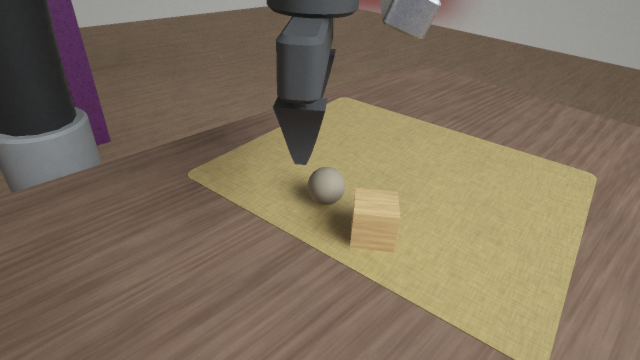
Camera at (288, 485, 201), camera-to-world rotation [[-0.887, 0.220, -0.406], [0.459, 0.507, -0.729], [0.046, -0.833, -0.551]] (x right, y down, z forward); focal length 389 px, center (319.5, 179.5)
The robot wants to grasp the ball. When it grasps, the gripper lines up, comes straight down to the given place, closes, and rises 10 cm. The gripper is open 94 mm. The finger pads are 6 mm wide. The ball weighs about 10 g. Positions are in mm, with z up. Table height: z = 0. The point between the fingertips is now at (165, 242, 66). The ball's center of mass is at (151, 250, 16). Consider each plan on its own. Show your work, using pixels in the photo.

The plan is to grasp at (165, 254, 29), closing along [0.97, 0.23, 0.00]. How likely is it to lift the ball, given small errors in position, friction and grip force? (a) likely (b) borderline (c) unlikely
Open fingertips: (264, 199) and (354, 161)
Their height above the table: 29 mm
Way in: clear.
The fingers overlap it by 3 mm from their tips.
They meet a corner or a slope.
That's too steep for friction to hold.
Answer: c

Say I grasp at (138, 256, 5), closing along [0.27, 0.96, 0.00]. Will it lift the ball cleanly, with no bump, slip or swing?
Open fingertips: (330, 167) and (357, 231)
Their height above the table: 5 mm
Way in: a finger hits the cube at (366, 207).
Answer: No
